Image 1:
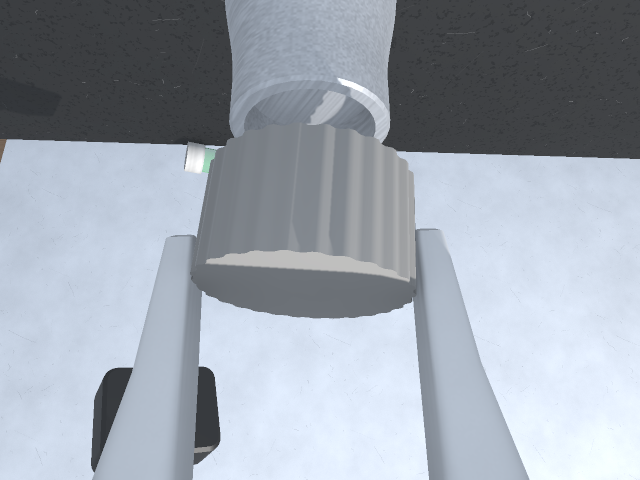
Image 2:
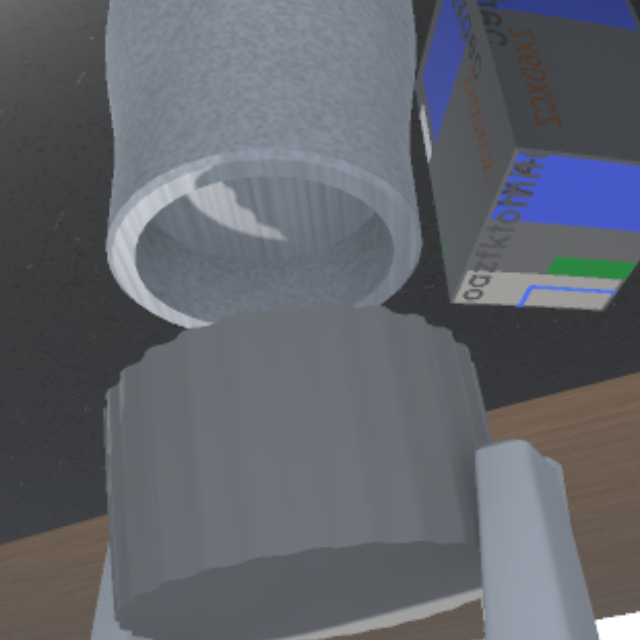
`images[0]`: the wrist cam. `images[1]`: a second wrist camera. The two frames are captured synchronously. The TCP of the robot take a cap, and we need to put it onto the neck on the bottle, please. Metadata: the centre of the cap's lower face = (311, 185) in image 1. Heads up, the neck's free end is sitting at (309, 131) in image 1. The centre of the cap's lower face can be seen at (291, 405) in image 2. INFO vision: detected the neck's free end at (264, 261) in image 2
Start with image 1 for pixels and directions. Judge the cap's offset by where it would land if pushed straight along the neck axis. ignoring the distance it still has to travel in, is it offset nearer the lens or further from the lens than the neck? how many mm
nearer the lens, 6.5 mm

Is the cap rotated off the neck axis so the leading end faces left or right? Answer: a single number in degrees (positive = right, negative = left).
4

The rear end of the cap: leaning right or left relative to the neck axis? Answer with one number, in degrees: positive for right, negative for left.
-4

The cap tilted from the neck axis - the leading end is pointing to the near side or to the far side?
Far side

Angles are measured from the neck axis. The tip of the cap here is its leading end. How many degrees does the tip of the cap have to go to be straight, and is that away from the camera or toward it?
3°, toward the camera
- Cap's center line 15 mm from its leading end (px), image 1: (307, 239)
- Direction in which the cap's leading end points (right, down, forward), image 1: [0.06, -0.92, 0.39]
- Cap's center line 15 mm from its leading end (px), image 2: (304, 506)
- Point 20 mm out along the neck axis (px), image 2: (268, 383)
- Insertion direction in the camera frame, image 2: [-0.06, -0.94, 0.33]
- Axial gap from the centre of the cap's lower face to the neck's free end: 0.0206 m
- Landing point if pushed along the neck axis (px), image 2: (285, 282)
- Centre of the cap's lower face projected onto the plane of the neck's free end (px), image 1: (312, 118)
